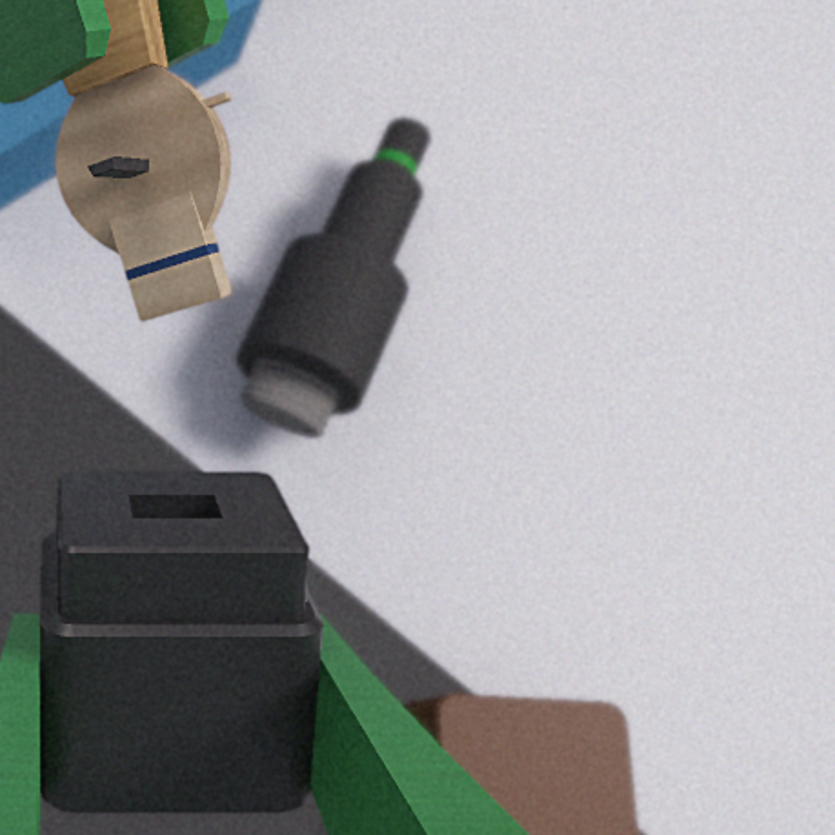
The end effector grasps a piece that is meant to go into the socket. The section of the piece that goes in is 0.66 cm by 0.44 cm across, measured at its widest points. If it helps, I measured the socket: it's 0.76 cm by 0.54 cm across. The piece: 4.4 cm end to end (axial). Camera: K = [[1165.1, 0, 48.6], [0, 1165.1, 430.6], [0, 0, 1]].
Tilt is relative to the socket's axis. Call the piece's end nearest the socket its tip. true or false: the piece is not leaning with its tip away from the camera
true
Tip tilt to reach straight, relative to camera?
11° away from the camera.
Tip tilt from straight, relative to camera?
11° toward the camera.
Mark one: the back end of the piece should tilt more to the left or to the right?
right
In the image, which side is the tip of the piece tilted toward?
Right
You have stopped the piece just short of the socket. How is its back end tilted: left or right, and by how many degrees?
Left, 19°
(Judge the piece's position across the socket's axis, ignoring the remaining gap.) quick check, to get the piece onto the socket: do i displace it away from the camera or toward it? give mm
away from the camera, 3.9 mm
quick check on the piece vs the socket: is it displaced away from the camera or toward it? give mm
toward the camera, 3.9 mm
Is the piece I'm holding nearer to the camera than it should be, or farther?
It's nearer than it should be.
